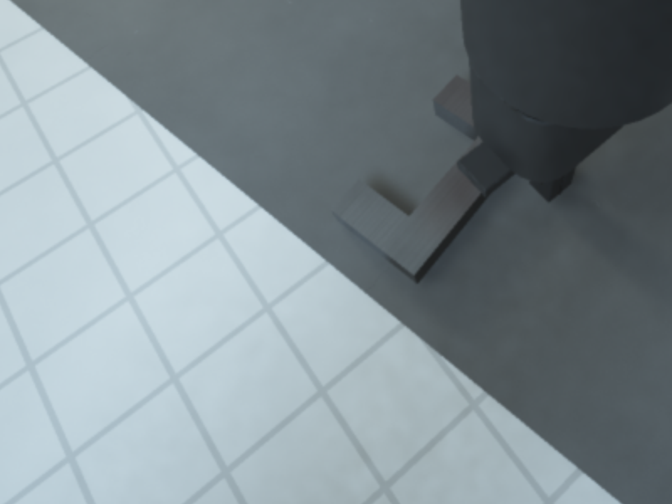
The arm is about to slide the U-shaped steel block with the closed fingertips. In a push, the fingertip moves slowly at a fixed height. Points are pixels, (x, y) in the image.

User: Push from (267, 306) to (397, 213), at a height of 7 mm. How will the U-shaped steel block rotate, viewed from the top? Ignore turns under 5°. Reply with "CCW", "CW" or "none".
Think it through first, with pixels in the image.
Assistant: In the image, it goes mostly right.
The center of mass is at (447, 178).
The push's line passes through the center of mass.
Pushing right, through the center of mass, slides it with almost no turn.
Answer: none
